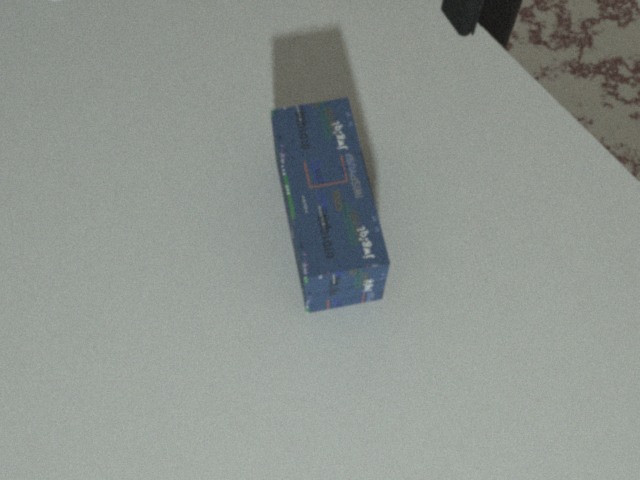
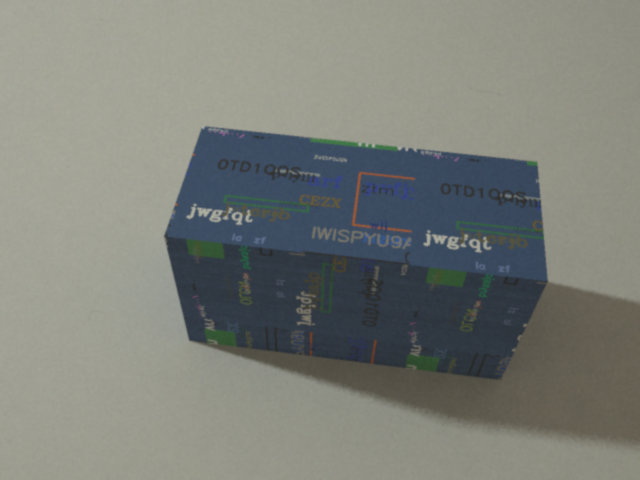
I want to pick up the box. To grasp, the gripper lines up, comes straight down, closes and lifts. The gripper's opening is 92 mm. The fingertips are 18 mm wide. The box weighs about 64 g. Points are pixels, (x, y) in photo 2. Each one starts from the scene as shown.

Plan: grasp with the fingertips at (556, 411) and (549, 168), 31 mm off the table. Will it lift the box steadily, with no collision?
No.

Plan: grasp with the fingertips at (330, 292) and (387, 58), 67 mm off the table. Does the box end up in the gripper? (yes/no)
no

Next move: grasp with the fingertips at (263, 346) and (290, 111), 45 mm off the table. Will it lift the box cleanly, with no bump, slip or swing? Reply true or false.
true

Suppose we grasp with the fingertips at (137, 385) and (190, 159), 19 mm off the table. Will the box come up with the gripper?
No.

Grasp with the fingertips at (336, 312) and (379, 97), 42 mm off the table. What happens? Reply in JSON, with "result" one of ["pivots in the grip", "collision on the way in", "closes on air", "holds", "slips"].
{"result": "holds"}

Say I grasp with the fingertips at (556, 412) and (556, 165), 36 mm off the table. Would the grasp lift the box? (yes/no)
no
